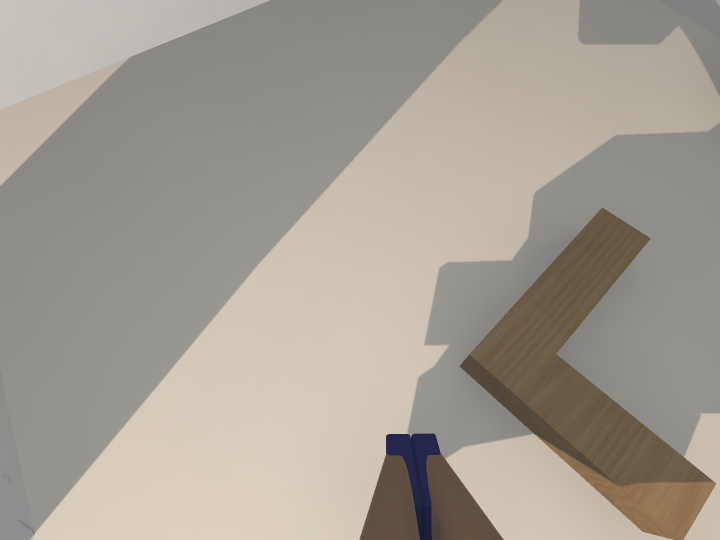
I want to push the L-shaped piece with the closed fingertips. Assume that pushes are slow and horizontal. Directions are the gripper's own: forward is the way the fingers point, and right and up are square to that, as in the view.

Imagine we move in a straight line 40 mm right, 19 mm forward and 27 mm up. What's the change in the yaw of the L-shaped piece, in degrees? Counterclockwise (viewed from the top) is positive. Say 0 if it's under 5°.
-17

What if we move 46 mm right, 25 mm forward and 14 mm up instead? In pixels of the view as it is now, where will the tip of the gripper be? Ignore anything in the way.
[527, 383]

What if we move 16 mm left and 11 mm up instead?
[359, 429]

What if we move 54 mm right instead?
[584, 458]

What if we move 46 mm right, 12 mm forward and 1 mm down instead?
[540, 440]

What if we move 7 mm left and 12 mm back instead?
[391, 487]

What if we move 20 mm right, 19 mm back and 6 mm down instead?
[492, 525]

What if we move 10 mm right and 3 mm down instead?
[443, 469]
